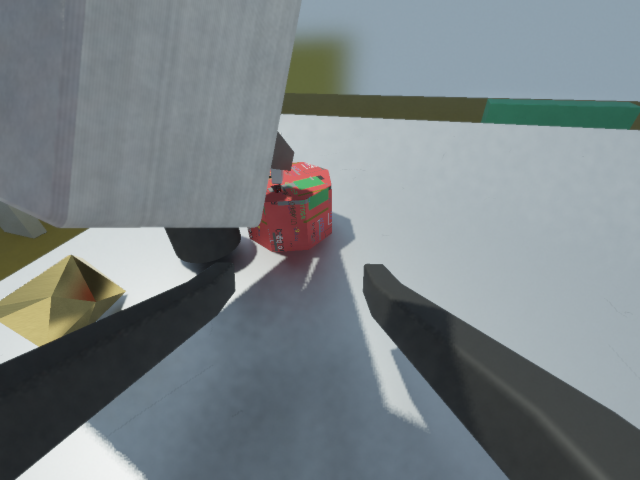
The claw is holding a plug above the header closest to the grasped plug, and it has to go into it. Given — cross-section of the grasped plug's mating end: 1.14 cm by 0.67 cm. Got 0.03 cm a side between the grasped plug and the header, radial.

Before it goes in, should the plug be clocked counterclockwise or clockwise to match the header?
counterclockwise

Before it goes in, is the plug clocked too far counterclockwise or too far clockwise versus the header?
clockwise

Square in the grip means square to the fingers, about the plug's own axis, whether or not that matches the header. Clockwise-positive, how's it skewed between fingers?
-30°

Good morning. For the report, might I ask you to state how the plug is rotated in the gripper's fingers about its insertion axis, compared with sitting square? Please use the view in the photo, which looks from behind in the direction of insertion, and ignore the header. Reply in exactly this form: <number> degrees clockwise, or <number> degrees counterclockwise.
30 degrees counterclockwise
